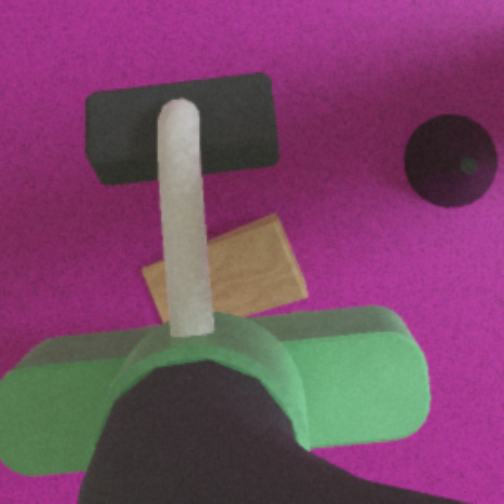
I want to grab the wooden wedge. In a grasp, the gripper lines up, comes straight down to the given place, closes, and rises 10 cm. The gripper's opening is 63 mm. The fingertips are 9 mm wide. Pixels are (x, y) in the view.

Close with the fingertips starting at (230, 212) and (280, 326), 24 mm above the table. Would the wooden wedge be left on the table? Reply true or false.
false
